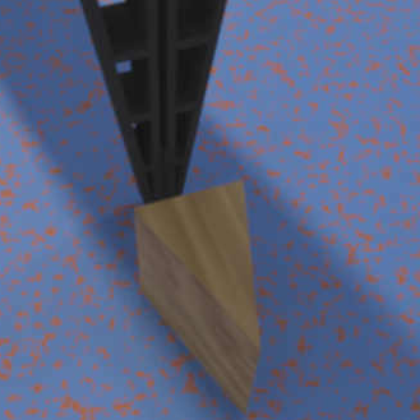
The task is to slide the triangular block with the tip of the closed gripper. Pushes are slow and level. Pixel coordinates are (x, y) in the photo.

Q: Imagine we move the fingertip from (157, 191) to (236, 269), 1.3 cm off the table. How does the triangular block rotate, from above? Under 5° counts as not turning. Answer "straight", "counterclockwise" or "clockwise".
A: clockwise
